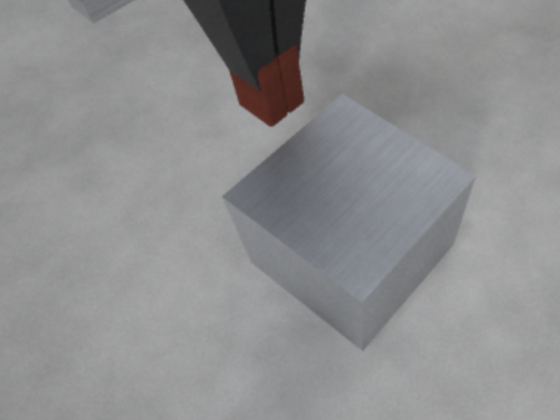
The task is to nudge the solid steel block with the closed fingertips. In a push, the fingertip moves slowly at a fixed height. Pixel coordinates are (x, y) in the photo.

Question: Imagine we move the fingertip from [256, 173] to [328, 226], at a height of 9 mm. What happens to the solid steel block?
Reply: It slides along with almost no turn.
